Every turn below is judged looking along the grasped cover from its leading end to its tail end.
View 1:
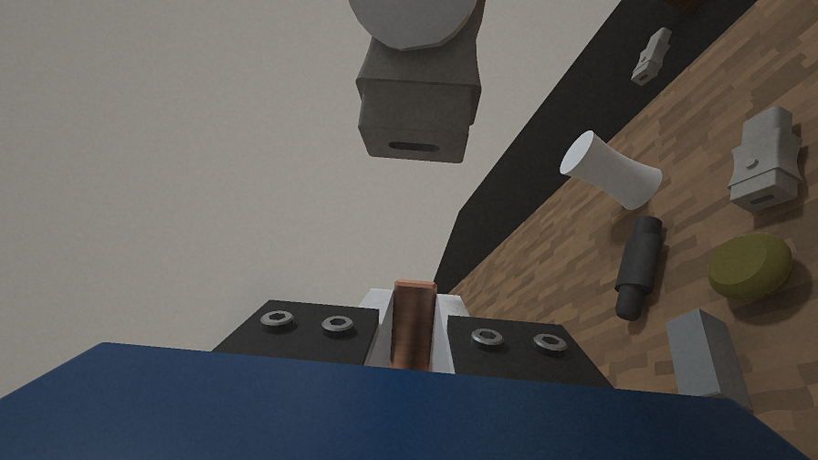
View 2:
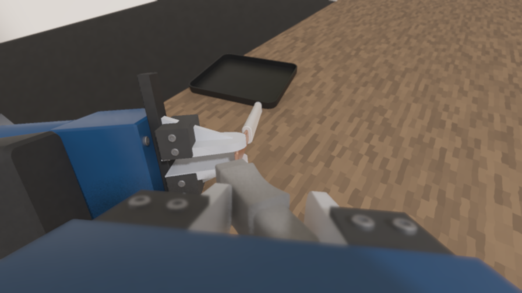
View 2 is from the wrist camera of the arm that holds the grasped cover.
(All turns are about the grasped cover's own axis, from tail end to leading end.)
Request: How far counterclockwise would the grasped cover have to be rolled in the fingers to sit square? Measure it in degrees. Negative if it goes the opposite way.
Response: 3.8
